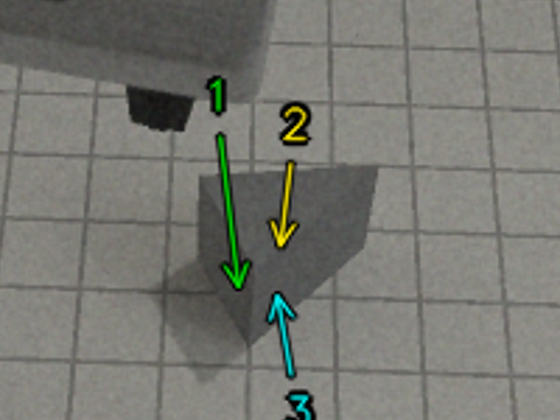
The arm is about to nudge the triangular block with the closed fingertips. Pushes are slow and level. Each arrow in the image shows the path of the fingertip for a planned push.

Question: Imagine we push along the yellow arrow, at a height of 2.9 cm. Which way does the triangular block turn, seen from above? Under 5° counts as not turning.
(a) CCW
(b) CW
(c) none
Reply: b
